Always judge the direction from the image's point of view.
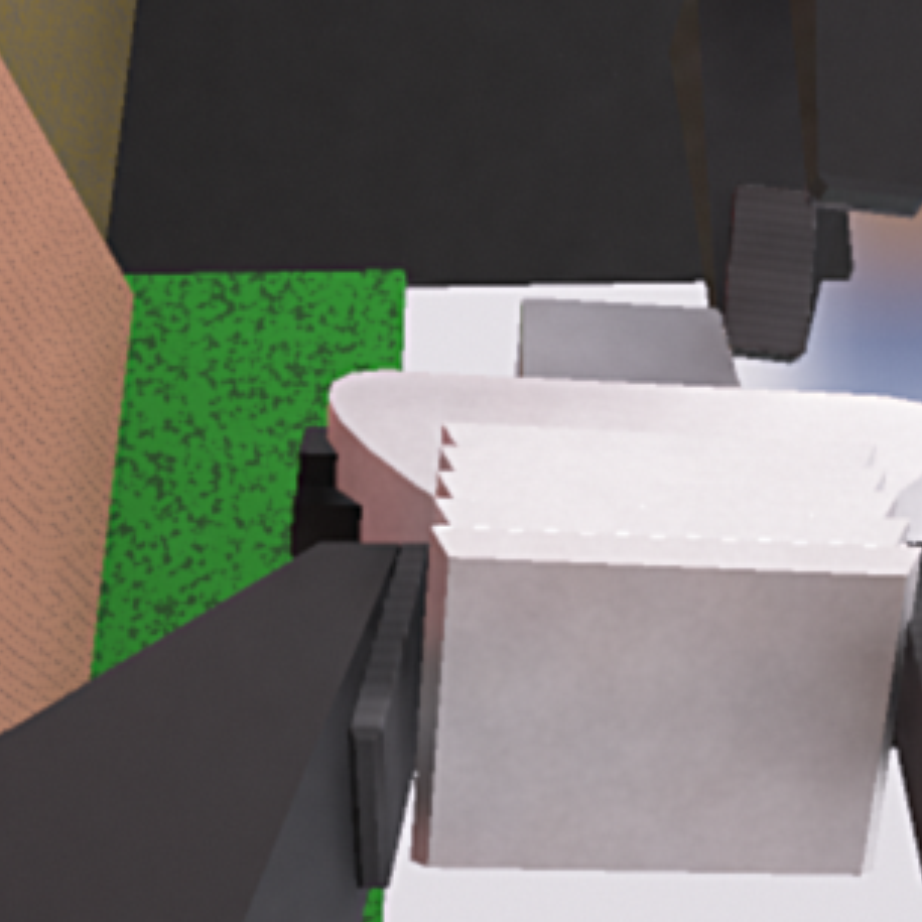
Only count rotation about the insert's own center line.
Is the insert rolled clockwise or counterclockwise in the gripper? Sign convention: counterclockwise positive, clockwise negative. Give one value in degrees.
-5.2
